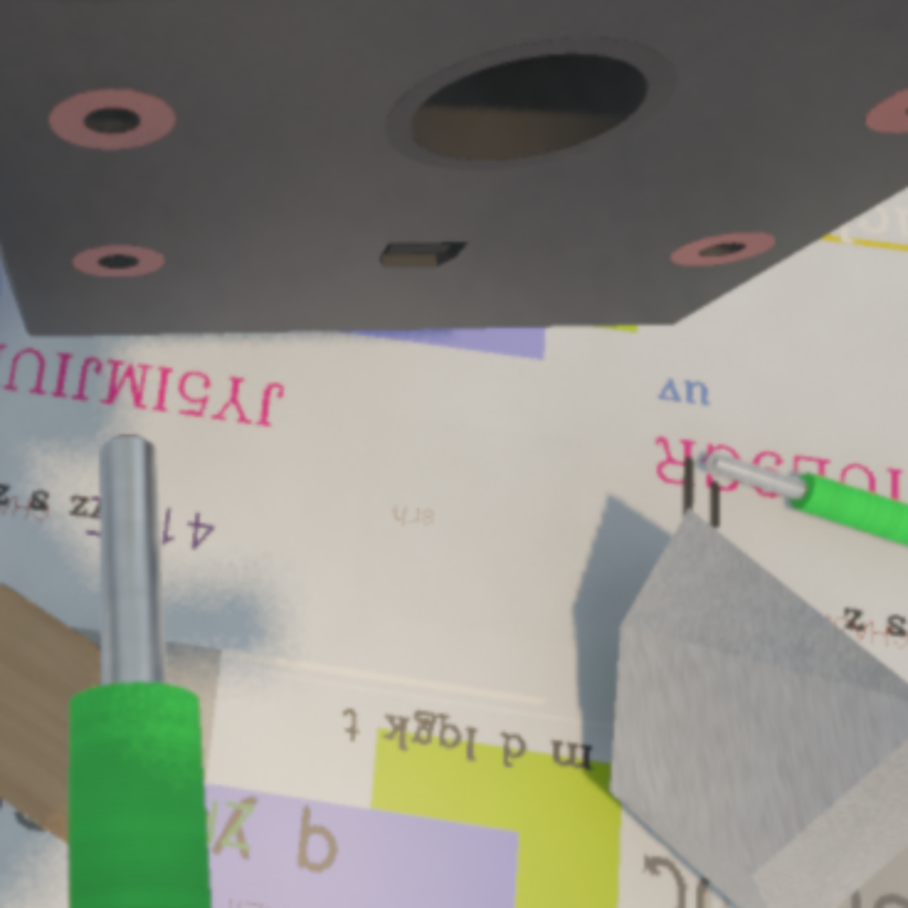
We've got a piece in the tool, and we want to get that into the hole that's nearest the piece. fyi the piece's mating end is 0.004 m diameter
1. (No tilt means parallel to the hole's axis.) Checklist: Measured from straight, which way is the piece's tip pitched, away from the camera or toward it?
The tip is pitched 21° away from the camera.
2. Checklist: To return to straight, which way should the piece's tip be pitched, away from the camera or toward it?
The tip should be pitched 21° toward the camera.
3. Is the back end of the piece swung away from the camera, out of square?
No
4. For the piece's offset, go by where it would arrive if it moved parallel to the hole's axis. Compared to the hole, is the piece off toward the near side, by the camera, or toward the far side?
Toward the near side, 4.5 mm.
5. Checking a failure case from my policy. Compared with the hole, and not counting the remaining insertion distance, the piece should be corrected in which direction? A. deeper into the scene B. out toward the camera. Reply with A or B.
A
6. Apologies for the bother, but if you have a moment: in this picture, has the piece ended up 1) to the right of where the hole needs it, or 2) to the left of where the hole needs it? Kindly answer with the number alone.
1
